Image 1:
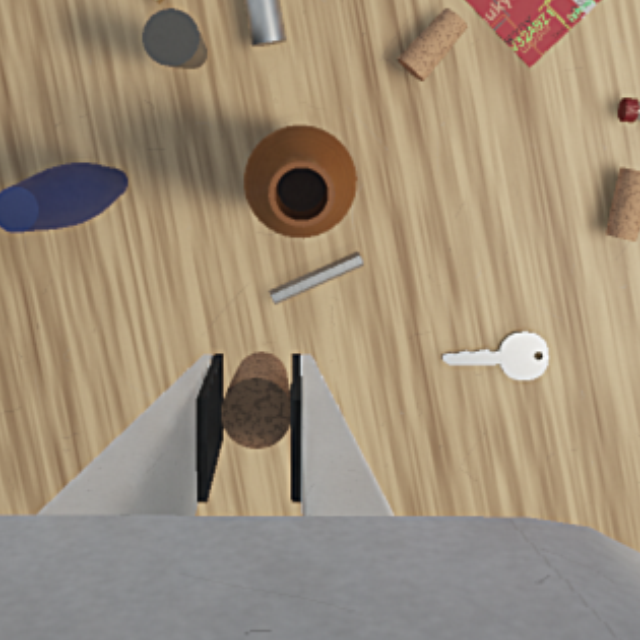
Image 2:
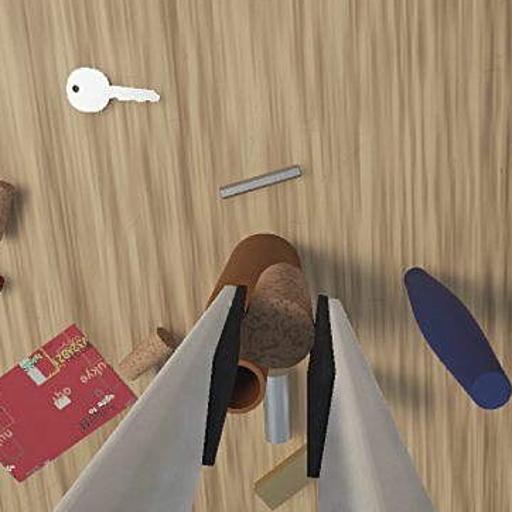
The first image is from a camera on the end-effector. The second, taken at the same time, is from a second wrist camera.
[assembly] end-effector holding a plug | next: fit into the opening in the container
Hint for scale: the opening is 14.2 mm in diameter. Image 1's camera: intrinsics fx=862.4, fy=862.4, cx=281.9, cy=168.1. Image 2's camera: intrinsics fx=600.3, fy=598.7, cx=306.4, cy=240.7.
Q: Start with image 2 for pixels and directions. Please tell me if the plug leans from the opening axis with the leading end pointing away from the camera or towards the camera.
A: Towards

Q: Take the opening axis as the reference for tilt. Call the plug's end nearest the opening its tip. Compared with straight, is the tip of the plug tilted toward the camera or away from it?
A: The tip is tilted 2° toward the camera.

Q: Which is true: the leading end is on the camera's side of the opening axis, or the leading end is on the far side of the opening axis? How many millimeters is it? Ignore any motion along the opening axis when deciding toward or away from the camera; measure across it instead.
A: Camera's side, 41.3 mm

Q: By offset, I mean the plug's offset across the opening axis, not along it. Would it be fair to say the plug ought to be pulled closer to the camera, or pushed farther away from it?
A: pushed
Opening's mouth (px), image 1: (301, 194)
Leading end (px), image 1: (261, 377)
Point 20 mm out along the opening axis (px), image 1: (302, 200)
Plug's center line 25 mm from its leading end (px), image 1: (257, 408)
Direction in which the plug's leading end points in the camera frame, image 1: [0.01, -0.01, 1.00]
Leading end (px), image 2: (282, 287)
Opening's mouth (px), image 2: (236, 387)
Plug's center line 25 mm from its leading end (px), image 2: (278, 328)
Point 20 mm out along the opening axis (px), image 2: (228, 421)
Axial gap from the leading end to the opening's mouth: 28.1 mm
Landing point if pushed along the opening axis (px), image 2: (286, 258)
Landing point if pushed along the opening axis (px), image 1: (265, 347)
